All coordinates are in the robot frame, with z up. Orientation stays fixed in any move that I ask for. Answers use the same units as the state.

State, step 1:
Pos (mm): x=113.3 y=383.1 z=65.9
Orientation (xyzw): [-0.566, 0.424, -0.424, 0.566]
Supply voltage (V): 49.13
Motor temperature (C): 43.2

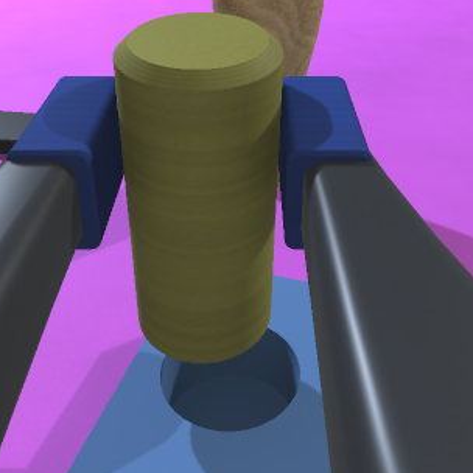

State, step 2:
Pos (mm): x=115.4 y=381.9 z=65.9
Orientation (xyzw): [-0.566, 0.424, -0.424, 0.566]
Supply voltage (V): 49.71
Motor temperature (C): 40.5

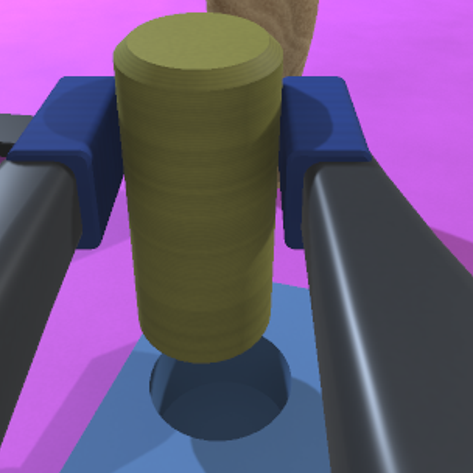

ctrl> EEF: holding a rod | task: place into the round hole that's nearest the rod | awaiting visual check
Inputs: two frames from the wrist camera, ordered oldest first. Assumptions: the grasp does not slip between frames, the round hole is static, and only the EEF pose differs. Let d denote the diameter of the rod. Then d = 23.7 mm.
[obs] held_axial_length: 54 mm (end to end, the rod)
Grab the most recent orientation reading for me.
[-0.566, 0.424, -0.424, 0.566]
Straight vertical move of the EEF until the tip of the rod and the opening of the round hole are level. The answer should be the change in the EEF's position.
x=0.0 y=0.0 z=-10.5
